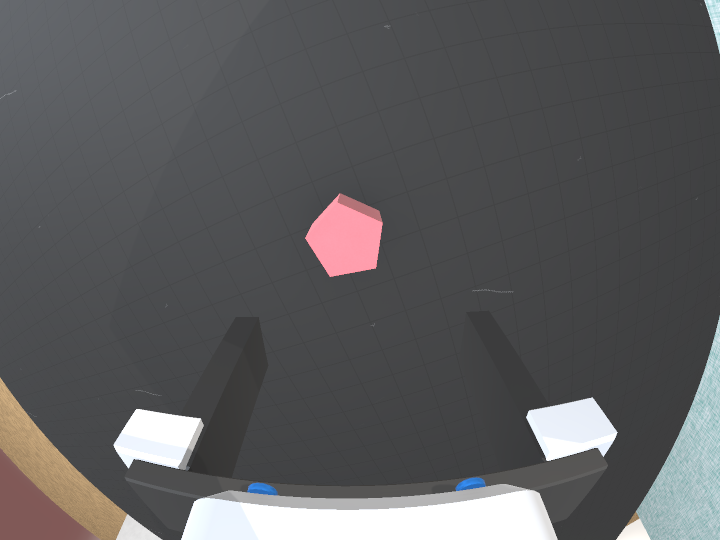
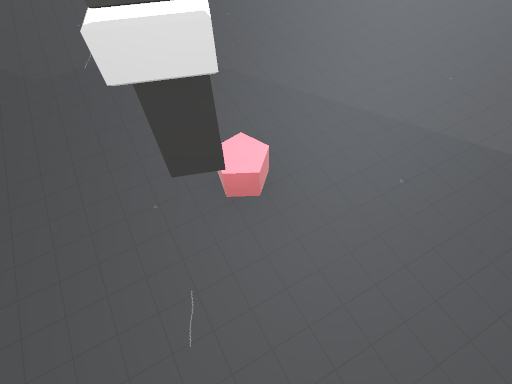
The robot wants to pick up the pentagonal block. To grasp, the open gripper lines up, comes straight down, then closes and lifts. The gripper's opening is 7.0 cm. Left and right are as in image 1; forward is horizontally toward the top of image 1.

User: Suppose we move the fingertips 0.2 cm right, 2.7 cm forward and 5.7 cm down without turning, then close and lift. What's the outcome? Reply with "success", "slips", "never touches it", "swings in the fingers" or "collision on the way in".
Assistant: success

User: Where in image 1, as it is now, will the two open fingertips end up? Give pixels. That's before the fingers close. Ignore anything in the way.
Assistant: (291, 223) and (437, 220)

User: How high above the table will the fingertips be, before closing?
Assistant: 1.4 cm
